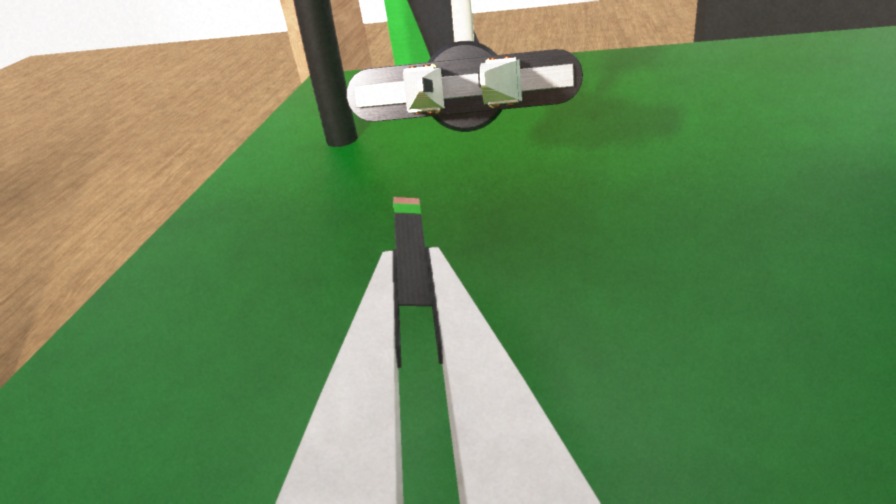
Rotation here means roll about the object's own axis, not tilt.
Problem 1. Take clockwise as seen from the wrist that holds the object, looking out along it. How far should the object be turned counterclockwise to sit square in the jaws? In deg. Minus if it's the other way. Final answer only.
+8.2
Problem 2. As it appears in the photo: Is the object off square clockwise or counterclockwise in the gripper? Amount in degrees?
8.2 degrees clockwise
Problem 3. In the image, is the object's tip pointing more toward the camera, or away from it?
Away
